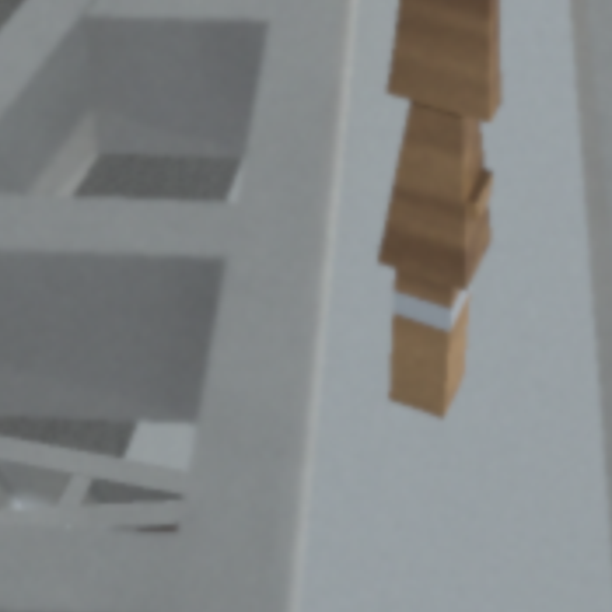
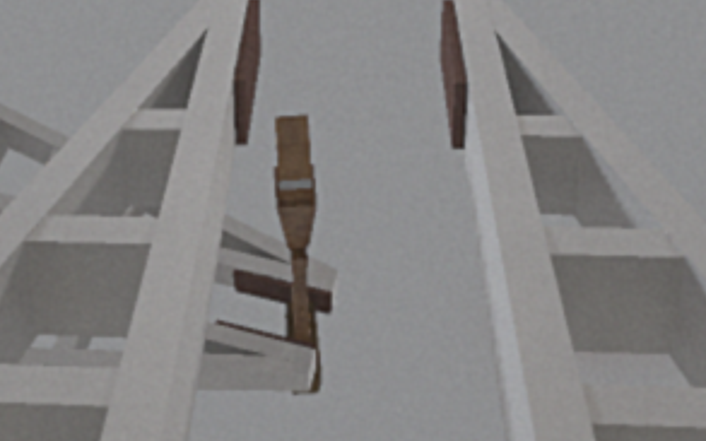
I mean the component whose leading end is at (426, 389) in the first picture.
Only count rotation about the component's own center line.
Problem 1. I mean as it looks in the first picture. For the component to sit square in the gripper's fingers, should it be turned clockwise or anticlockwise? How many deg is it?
anticlockwise, 19 degrees

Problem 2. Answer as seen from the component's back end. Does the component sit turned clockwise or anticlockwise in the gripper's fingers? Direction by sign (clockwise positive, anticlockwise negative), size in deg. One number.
19

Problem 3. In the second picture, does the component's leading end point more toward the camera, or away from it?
toward

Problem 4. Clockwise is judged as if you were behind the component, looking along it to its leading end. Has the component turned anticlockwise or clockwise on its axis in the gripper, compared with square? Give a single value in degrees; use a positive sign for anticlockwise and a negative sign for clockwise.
-19
